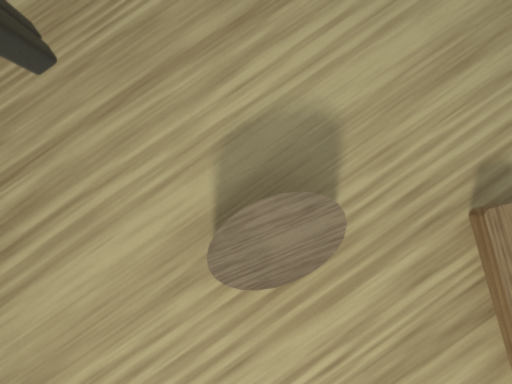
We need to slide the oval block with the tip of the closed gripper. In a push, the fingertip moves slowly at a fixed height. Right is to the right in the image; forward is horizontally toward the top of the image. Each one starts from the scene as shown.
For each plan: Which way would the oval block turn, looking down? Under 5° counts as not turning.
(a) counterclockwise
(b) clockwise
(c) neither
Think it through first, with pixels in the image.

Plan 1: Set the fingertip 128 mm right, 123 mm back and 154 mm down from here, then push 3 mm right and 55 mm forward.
Center of mass: [275, 238]
Path: [318, 292] to [321, 217]
Looking along the push, its line passes 34 mm right of the center of mass.
Pushing on the right turns it counterclockwise.
Answer: a

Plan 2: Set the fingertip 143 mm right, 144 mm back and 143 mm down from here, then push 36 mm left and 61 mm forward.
Center of mass: [275, 238]
Path: [341, 325] to [289, 239]
Looking along the push, its line passes 8 mm right of the center of mass.
Pushing on the right turns it counterclockwise.
Answer: a

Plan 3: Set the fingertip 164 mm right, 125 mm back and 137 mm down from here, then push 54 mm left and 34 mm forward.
Center of mass: [275, 238]
Path: [373, 300] to [294, 250]
The line of the push goes through the center of mass.
That leaves almost no lever to turn it.
Answer: c
